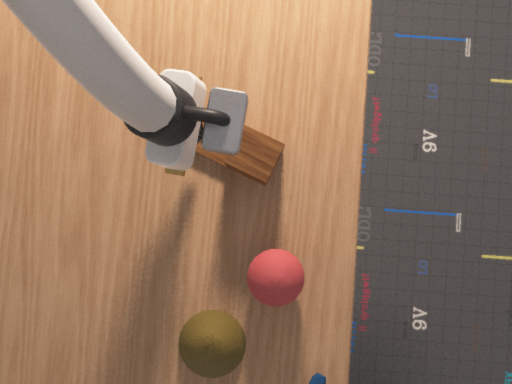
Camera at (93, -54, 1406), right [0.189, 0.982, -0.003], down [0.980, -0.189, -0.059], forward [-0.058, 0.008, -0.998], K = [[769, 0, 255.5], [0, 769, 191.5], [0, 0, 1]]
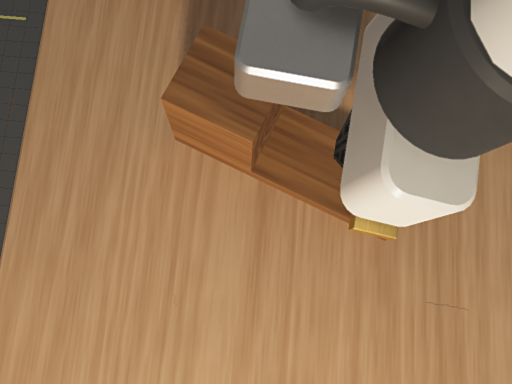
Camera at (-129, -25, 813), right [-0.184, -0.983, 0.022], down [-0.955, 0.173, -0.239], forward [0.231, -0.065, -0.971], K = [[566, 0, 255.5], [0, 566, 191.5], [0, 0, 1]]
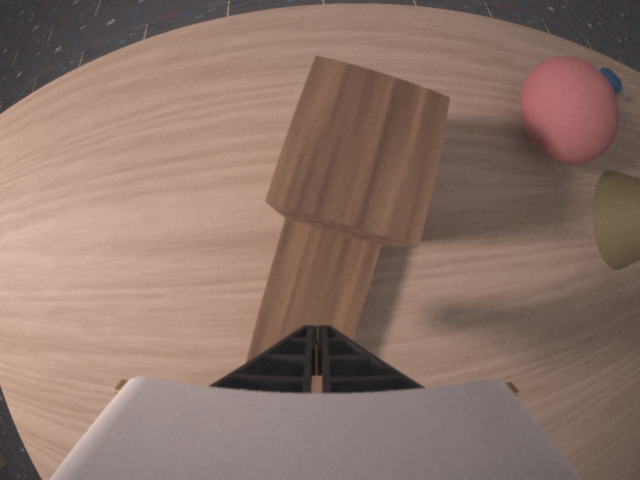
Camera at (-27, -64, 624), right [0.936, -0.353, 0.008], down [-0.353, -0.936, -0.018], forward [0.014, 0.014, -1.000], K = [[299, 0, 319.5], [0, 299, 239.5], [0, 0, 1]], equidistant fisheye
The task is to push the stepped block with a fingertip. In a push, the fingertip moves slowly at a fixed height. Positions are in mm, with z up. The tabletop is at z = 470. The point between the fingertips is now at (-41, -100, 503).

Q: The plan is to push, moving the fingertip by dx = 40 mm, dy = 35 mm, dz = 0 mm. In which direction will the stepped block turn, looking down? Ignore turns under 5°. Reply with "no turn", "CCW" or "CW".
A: CCW

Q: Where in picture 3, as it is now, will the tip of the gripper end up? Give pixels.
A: (378, 225)

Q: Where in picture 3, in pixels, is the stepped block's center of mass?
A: (342, 206)
